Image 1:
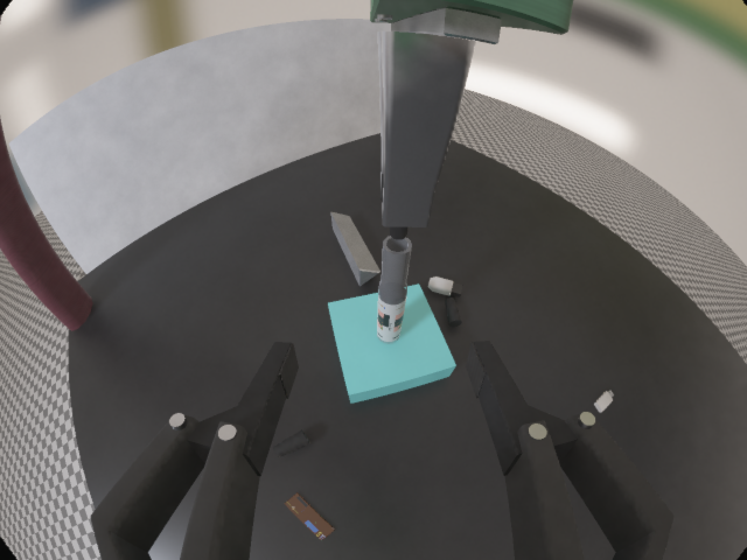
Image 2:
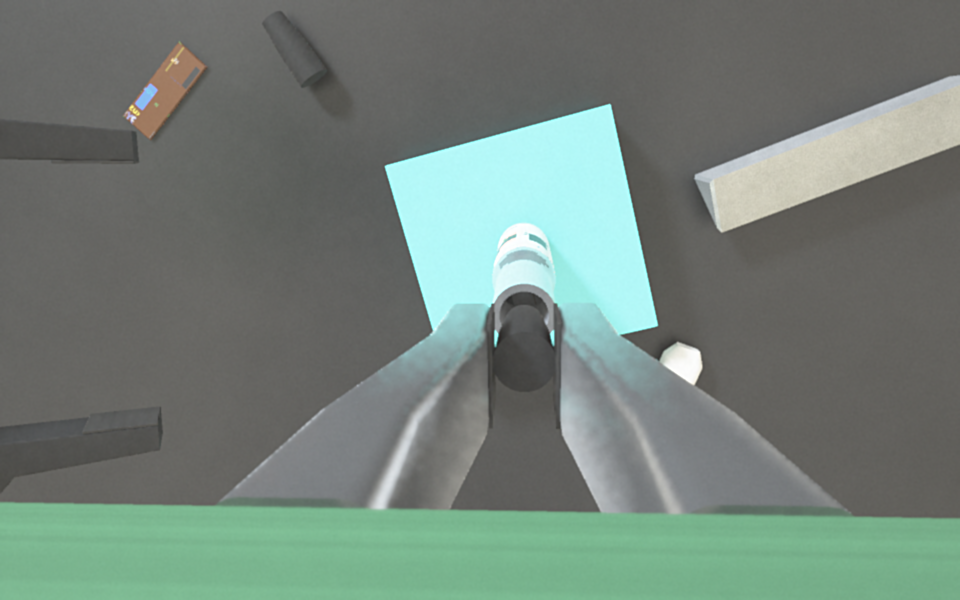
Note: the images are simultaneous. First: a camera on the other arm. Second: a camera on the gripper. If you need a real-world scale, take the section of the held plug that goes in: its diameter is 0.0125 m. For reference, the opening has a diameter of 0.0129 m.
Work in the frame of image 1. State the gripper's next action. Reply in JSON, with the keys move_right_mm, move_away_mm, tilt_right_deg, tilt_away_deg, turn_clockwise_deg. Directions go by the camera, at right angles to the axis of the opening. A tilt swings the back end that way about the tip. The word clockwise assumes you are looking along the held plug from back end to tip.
{"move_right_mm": 0.0, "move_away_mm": 0.0, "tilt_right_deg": 0, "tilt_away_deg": 0, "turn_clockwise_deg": 0}
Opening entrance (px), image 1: [397, 244]
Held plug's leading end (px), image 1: [398, 234]
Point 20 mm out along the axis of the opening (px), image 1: [399, 217]
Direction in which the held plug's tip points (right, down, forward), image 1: [-0.02, 0.65, 0.76]
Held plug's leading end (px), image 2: [524, 323]
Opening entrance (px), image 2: [524, 315]
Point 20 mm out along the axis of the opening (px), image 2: [524, 338]
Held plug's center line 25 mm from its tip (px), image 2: [524, 356]
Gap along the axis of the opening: 7.8 mm
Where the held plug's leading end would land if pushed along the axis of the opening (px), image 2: [524, 315]
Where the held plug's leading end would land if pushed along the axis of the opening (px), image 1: [397, 244]
